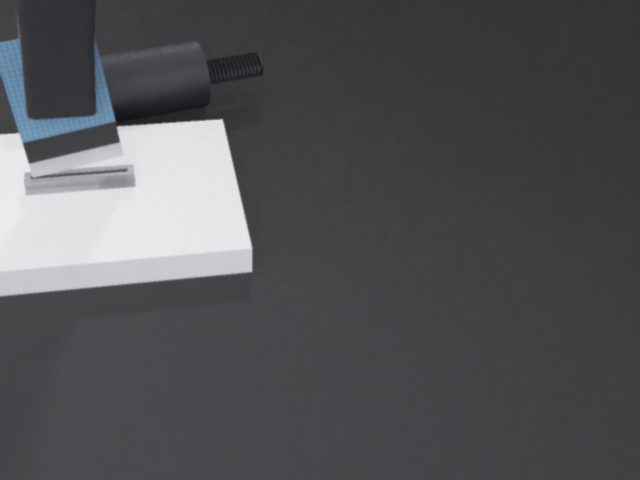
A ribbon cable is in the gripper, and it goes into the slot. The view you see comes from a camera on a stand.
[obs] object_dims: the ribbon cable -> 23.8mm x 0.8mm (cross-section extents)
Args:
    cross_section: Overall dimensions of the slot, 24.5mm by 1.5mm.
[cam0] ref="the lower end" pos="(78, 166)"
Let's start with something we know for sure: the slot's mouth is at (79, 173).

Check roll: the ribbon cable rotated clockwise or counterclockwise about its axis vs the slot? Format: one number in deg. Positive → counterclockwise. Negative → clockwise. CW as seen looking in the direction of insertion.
7.3

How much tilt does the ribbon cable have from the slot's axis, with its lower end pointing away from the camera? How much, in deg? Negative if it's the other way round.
-6.0

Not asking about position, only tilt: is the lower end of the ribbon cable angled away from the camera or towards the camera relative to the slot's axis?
towards

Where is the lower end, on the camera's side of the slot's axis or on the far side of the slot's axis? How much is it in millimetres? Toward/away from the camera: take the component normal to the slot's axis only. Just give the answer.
far side, 0.1 mm

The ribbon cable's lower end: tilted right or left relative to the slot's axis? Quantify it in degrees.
right, 6.6°

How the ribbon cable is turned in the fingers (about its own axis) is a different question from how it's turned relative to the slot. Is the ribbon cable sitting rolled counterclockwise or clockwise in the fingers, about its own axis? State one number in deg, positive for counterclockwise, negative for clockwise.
0.4
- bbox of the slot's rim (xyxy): [31, 168, 127, 178]
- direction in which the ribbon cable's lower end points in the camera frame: [0.11, 0.84, 0.53]
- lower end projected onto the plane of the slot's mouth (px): (79, 172)
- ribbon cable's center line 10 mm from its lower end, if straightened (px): (74, 132)
